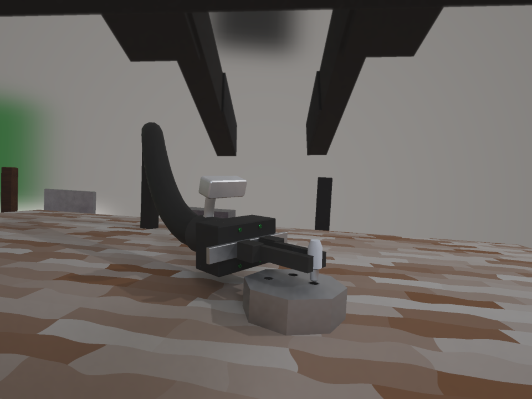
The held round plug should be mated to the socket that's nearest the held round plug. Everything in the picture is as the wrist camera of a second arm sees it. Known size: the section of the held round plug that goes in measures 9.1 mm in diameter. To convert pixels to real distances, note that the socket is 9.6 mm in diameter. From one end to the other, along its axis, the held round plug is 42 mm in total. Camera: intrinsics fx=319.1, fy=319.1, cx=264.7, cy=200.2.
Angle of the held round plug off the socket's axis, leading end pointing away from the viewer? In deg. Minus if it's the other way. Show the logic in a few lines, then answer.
If it were straight, the held round plug would be seen about 74° from end-on
It's seen about 71° from end-on
Its back end leans 74 - 71 = 3° toward the viewer, so its leading end points away from the viewer
Answer: 3

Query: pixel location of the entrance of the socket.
(313,283)

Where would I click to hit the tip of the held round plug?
(314,280)

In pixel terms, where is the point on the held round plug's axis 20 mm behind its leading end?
(314,261)

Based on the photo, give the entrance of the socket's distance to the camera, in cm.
34.1 cm

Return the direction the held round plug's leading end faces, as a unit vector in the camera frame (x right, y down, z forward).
[-0.01, 1.00, 0.10]

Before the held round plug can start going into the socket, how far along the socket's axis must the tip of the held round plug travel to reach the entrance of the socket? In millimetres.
2.9 mm

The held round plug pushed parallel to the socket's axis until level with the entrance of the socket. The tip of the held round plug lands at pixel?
(313,283)

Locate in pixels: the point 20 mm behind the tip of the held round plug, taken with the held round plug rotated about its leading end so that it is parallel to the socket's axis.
(315,261)
